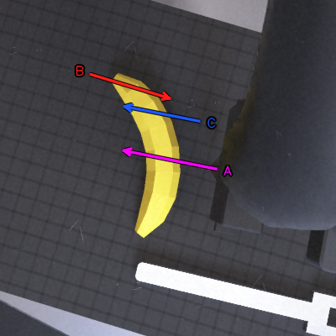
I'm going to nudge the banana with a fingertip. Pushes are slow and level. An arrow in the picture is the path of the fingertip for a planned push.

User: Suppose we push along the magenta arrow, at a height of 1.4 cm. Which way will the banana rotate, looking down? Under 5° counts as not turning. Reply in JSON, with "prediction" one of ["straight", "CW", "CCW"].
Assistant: {"prediction": "CW"}
